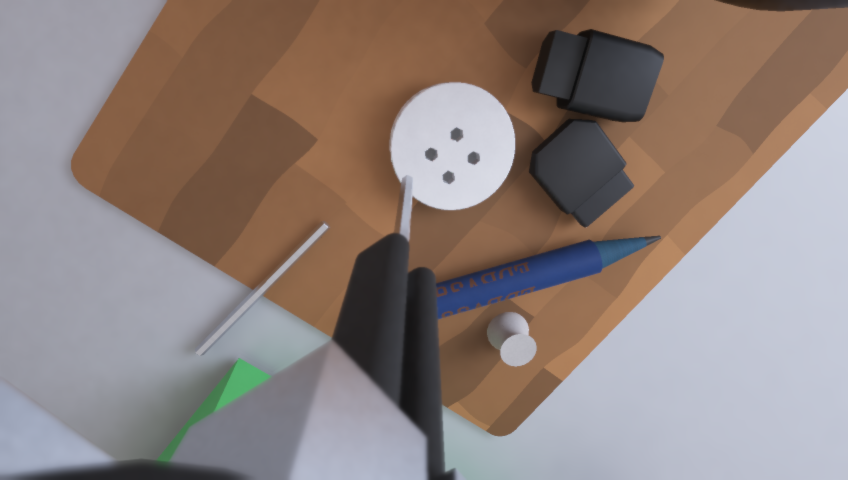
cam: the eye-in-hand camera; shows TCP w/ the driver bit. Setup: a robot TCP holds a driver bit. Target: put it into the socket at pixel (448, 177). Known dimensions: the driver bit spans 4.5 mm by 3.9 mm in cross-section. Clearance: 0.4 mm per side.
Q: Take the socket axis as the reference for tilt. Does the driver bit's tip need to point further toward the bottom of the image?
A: Yes

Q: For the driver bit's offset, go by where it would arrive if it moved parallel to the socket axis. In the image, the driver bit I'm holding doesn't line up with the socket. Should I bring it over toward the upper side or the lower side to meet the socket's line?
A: lower

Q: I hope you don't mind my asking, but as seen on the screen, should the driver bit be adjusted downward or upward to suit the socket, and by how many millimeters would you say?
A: Downward, 1.0 mm

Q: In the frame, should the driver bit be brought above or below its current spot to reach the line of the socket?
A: Below

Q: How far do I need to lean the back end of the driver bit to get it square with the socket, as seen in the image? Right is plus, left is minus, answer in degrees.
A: 6.7°

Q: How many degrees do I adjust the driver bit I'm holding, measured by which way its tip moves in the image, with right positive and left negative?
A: -6.7°

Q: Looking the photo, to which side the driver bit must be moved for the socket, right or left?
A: Right

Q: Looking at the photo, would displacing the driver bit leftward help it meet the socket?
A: No

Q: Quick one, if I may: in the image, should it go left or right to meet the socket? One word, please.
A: right
